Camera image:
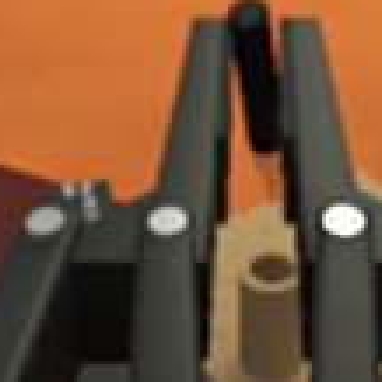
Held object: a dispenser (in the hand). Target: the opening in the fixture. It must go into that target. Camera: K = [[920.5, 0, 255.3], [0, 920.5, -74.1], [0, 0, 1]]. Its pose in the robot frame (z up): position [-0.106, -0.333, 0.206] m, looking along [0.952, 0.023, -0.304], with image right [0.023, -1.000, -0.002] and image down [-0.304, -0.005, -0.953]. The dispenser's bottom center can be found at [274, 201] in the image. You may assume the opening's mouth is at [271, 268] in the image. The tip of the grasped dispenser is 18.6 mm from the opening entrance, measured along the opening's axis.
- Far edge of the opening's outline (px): [272, 253]
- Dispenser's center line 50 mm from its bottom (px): [250, 24]
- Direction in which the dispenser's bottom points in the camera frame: [0.10, 0.81, 0.58]
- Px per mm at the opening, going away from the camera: 3.0
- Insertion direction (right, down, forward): [0.00, 0.95, 0.30]
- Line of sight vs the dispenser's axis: 38 degrees
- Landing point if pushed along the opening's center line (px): [274, 275]
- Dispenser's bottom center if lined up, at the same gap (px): [272, 195]
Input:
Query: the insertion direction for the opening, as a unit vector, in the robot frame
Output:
[0.00, 0.00, -1.00]
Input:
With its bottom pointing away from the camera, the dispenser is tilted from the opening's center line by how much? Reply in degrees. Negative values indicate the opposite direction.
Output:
18
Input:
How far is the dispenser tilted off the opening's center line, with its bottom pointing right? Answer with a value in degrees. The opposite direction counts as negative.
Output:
5
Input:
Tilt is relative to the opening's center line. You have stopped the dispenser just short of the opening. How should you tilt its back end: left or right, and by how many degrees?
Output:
Right, 5°
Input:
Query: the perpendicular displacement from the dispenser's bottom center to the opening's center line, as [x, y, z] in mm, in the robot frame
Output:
[2.4, 0.5, 0.0]
